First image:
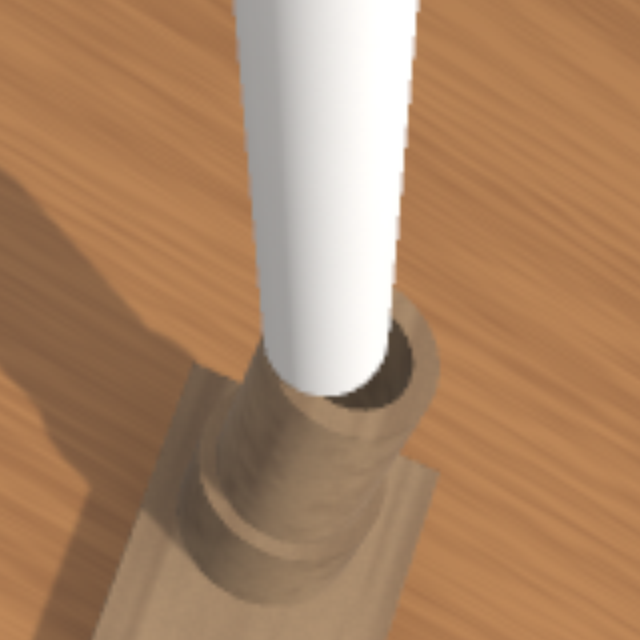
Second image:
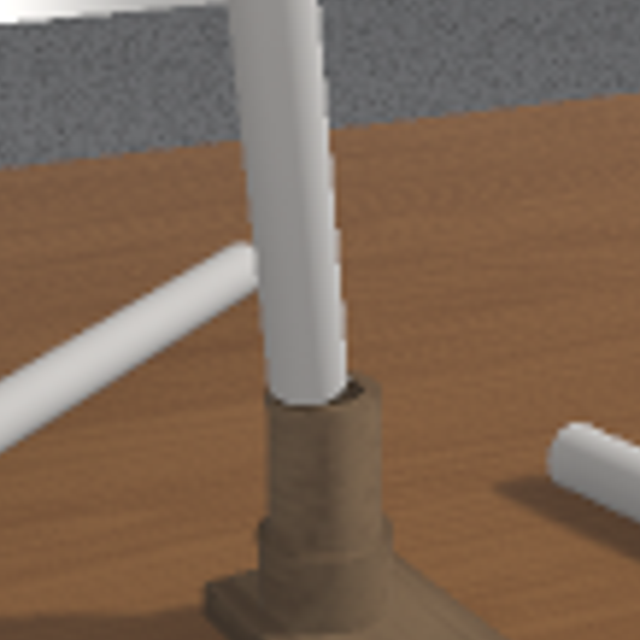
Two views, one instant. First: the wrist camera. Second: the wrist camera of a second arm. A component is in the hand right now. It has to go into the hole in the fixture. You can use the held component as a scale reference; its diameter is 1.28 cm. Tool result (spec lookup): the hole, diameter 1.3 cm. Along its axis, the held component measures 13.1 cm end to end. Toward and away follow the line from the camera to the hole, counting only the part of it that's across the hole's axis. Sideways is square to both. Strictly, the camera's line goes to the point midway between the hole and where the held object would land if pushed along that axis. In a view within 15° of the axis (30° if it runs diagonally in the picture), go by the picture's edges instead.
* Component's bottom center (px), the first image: (325,333)
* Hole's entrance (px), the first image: (354,353)
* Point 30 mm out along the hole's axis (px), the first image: (451,167)
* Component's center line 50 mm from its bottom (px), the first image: (325,55)
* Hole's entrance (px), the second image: (323,390)
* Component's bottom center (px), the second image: (308,379)
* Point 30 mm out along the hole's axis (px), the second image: (320,215)
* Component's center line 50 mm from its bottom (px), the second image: (283,121)
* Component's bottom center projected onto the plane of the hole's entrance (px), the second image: (308,398)
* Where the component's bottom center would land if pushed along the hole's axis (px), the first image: (317,351)
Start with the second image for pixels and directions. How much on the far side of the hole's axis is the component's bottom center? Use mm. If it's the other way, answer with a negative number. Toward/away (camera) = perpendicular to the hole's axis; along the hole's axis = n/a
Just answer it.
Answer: -3.2
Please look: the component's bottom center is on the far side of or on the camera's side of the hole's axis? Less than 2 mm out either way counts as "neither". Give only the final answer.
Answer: Camera's side
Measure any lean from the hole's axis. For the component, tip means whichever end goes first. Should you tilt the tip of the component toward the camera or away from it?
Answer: toward
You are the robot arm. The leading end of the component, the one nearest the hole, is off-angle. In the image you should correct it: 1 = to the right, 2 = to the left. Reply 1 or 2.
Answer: 2
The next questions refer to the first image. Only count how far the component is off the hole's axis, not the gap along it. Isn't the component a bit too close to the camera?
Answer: Yes
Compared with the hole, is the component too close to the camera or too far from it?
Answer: Too close
